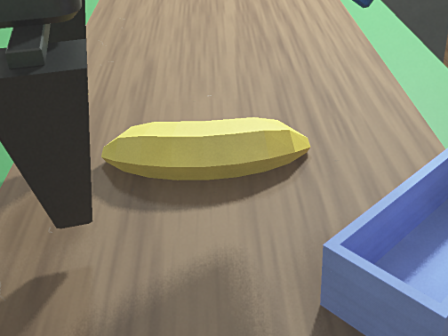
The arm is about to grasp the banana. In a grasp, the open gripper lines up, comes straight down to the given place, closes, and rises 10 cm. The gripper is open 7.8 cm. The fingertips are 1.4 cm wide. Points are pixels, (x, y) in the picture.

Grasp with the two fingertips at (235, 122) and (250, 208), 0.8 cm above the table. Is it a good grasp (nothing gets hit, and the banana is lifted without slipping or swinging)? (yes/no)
yes
